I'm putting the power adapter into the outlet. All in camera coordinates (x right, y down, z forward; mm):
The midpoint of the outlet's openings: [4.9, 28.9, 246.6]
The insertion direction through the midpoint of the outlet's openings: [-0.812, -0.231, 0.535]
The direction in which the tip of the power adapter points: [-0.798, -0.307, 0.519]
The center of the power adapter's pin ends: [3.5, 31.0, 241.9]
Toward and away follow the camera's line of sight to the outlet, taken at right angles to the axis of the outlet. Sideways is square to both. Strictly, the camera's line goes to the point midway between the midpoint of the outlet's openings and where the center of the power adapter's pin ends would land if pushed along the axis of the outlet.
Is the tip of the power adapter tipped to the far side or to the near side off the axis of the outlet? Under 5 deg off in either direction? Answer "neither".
neither
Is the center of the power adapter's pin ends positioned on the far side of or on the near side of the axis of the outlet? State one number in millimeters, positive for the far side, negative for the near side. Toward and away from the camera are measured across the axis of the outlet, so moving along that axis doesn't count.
-4
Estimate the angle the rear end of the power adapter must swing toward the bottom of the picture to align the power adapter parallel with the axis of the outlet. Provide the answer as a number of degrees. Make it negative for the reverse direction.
-4
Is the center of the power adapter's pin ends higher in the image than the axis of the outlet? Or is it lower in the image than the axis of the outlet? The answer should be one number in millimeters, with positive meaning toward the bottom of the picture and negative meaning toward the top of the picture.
3
